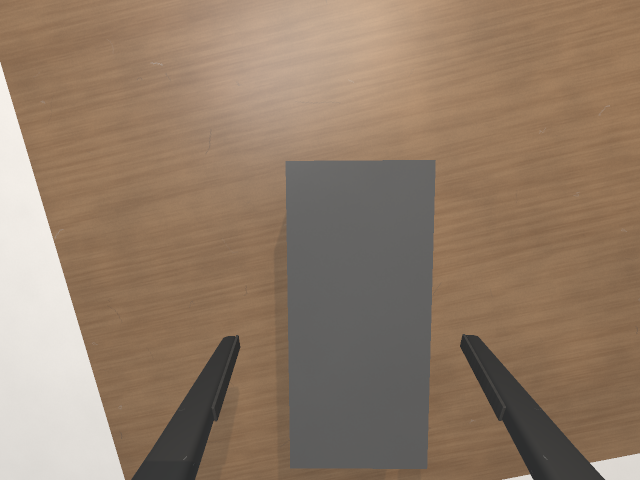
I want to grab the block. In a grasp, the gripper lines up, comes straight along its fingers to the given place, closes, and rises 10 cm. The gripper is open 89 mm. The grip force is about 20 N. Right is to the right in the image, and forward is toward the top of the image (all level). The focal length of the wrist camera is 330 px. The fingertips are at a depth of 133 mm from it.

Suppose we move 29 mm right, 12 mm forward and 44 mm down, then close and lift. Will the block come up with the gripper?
No.

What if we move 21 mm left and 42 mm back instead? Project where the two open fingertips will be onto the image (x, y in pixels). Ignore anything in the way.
(192, 438) and (406, 437)

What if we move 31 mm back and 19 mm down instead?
(251, 388) and (441, 388)
